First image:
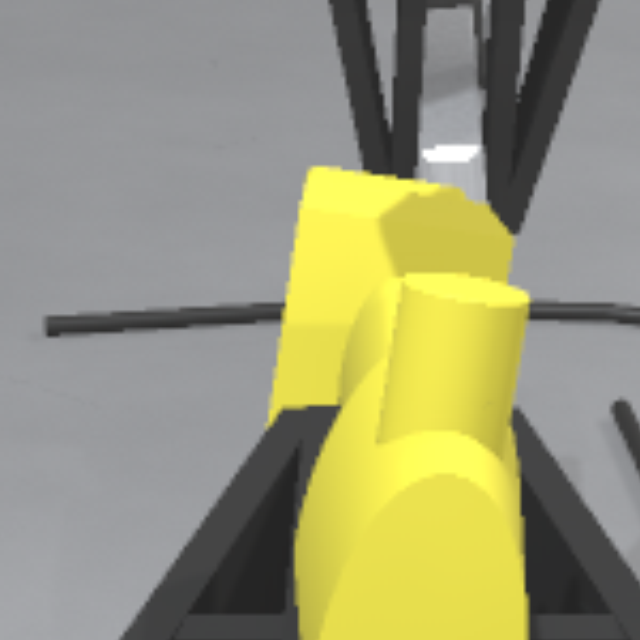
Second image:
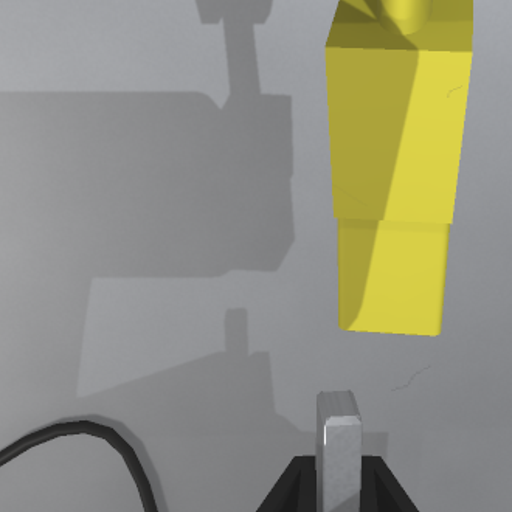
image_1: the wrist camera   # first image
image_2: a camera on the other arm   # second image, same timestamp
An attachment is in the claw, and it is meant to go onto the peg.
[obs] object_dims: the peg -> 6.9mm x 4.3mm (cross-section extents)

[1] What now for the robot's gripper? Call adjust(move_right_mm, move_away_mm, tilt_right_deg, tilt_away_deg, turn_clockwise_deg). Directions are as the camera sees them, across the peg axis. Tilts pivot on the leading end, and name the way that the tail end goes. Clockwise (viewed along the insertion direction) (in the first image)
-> adjust(5.5, -0.2, -2, 13, -14)
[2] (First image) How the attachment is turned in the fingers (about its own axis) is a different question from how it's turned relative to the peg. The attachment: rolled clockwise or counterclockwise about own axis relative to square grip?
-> clockwise
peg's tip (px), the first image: (455, 198)
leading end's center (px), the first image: (372, 274)
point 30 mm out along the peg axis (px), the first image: (463, 390)
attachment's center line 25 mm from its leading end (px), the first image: (381, 359)
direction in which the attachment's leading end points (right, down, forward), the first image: [-0.05, -0.18, 0.98]
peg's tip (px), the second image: (338, 403)
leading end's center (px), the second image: (393, 296)
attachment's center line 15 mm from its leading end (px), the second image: (398, 166)
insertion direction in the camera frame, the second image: [-0.01, 0.87, 0.50]
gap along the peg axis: 13 mm
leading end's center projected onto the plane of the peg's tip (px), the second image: (388, 401)
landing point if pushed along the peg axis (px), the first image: (375, 201)
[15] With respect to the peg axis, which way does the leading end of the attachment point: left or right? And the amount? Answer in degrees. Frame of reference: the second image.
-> 1° right
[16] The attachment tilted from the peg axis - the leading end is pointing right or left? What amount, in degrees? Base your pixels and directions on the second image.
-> 1° right
